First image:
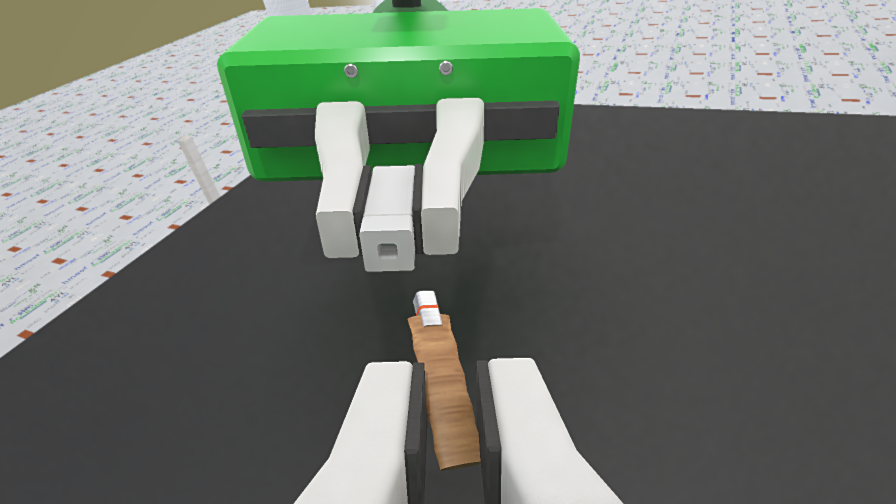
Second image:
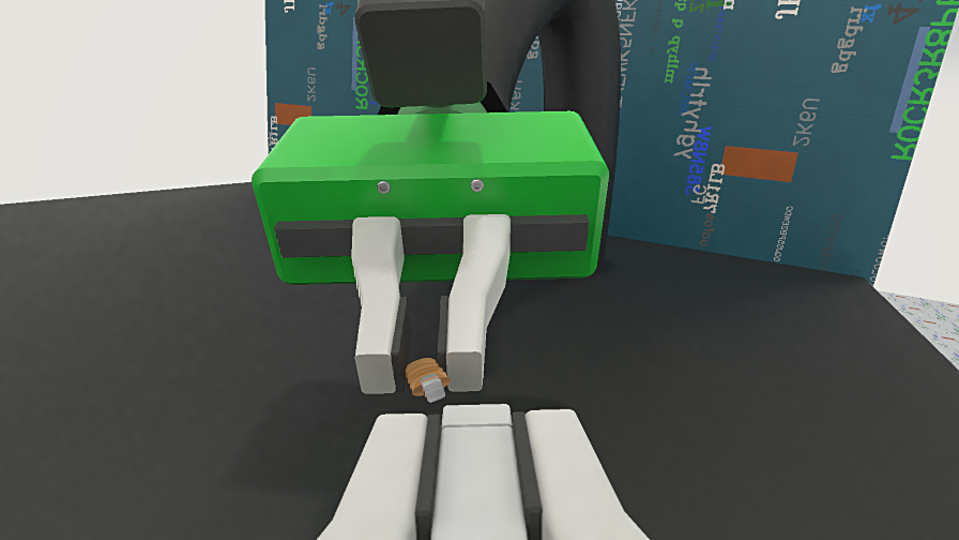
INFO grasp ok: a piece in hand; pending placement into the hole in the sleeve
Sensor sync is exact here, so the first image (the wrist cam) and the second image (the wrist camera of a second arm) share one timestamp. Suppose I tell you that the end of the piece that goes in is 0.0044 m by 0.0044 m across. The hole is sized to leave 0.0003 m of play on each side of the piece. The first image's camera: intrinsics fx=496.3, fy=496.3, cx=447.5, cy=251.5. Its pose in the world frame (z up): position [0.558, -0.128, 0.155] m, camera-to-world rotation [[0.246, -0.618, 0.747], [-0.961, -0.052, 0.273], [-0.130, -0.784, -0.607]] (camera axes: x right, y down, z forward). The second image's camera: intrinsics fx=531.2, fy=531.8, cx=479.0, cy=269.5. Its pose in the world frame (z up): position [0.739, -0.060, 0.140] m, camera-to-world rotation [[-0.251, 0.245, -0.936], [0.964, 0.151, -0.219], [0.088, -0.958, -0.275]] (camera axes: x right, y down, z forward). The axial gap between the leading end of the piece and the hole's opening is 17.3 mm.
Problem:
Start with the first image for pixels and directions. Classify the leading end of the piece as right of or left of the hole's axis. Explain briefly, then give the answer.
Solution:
Tip at (423, 296), hole at (387, 251)
Gap along the axis ≈ 17.3 mm
Pushed straight in, it lands at (424, 250)
Its miss has a component of 37.2 px right
Scale that way ≈ 3.93 px/mm
Offset = 37.2 / 3.93 = 9.5 mm
So: Right
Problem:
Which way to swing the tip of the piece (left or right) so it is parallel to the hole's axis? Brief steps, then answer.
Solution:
Tip at (423, 296)
30 mm back along its center line: (453, 426)
If it were straight, that would be at (420, 409)
The difference has a component of 37.6 px right
At about 5.34 px/mm, that's 37.6 / 5.34 = 7.0 mm
Its back end leans asin(7.0 / 30) = 13° that way, so its tip points left
So: Right
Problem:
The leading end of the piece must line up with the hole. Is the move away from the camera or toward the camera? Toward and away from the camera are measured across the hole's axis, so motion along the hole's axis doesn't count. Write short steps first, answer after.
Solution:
The first image: tip at (423, 296), hole at (387, 251)
The second image: tip at (434, 391), hole at (477, 434)
Let g be the gap along the axis, d the offset away from the first image's camera, and s the offset to the right in the first image
s ≈ 9.5 mm
In the first image it looks 9.1 mm out along the axis: 0.61 g + 0.79 d - 0.05 s = 9.1
In the second image it looks 9.5 mm out along the axis: 0.55 g - 0.83 d - 0.12 s = 9.5
Solving: g = 17.4 mm, d = -1.3 mm
So: Away
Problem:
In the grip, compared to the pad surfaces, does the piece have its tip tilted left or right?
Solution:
Left
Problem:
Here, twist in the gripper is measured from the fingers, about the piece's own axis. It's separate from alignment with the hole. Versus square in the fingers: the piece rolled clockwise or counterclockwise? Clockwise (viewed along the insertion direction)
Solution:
Clockwise
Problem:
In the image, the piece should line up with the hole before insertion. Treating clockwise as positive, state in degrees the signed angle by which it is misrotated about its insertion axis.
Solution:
+15°
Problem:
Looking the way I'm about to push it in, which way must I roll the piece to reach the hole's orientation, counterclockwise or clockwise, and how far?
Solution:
Counterclockwise, 15°.
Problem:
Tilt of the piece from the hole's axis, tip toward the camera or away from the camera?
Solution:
Toward
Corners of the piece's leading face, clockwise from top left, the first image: (416, 291), (435, 290), (430, 301), (412, 301)
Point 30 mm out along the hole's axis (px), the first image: (376, 338)
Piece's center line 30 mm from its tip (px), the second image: (421, 368)
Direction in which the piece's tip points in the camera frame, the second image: [0.21, -0.01, -0.98]
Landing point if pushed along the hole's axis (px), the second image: (428, 435)
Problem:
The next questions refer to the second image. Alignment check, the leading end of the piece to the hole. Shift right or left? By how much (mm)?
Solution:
Right, 9.5 mm
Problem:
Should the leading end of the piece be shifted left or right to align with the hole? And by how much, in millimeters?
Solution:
Right, 9.5 mm
